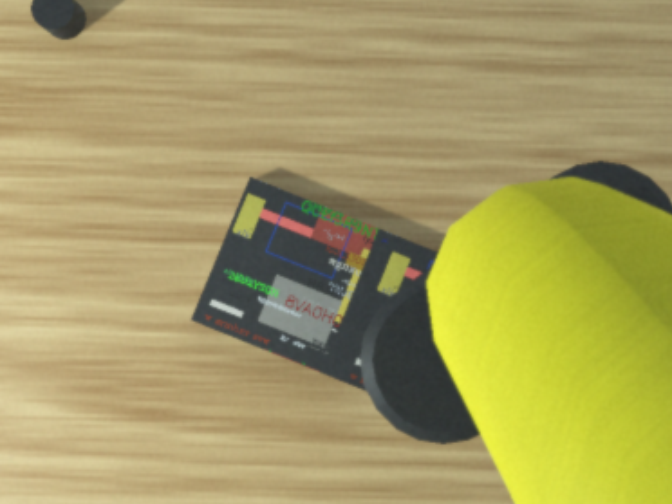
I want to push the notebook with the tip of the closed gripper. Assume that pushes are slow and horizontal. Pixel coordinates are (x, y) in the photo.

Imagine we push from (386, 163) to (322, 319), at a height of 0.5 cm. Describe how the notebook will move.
It slides along with almost no turn.
